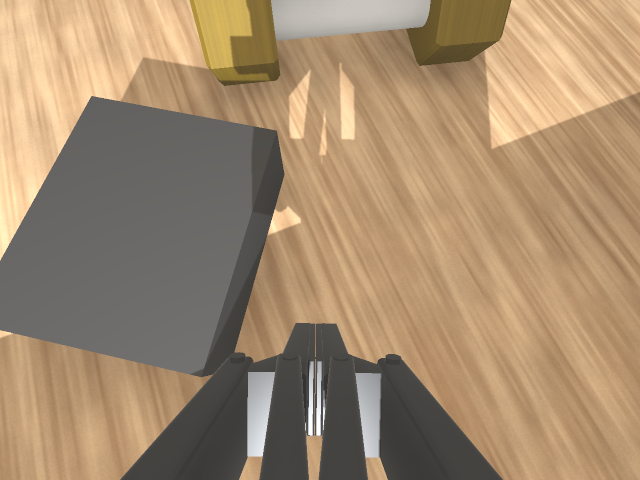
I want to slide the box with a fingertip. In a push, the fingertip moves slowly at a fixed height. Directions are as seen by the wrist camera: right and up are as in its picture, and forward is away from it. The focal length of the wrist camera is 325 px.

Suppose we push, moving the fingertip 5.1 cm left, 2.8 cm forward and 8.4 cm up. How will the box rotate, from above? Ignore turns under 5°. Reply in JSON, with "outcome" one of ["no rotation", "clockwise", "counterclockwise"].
{"outcome": "counterclockwise"}

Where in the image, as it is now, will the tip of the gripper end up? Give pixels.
[217, 168]

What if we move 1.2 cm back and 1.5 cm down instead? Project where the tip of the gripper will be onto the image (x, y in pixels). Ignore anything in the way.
[315, 398]

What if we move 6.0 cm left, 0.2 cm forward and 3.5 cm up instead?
[176, 268]

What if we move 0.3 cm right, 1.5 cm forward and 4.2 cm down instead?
[322, 429]

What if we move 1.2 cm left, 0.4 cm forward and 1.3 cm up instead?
[288, 318]

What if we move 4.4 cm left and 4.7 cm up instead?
[212, 241]

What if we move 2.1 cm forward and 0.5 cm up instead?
[316, 325]
